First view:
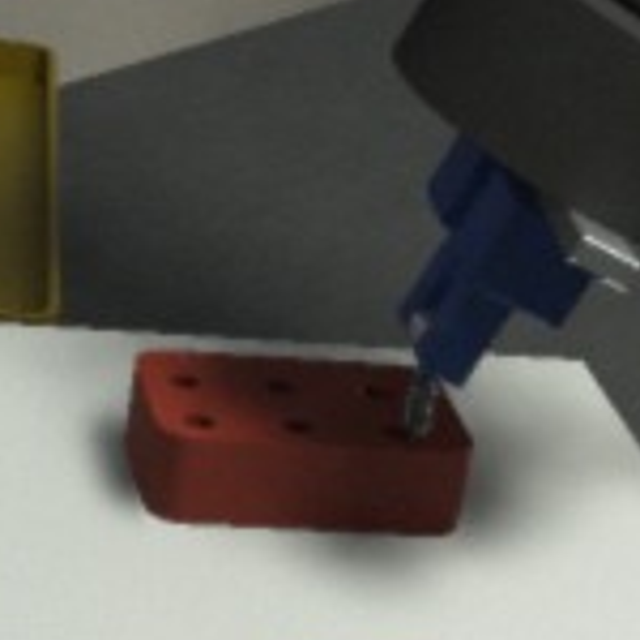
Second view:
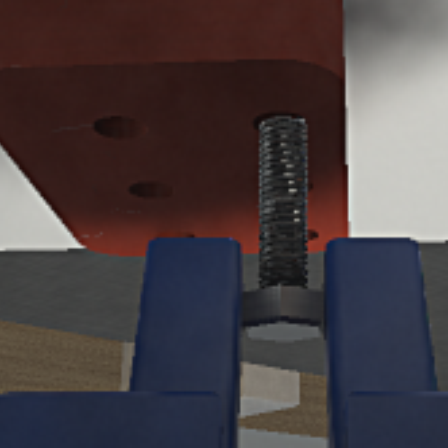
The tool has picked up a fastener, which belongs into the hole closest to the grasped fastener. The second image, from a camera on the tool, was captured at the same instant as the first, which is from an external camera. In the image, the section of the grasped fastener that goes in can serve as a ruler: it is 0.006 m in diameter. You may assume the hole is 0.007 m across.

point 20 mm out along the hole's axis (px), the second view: (279, 273)
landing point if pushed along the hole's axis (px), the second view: (283, 109)
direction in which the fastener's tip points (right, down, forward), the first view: [-0.13, 0.88, 0.46]
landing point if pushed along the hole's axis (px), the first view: (415, 435)
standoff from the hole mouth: 2 mm
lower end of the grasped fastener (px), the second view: (283, 124)
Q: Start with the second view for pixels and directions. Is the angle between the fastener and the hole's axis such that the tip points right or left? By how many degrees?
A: 0 degrees
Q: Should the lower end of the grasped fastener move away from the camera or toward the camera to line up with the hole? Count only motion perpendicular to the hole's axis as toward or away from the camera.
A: away
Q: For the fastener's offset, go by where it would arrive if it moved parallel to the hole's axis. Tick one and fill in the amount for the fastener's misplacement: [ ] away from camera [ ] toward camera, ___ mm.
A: Toward camera, 4 mm
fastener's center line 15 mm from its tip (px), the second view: (283, 239)
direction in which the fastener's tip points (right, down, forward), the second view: [0.00, -0.91, 0.41]
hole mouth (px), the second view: (279, 123)
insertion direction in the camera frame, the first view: [-0.13, 0.88, 0.46]
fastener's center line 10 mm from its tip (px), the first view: (424, 385)
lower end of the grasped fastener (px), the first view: (416, 426)
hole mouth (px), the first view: (396, 433)
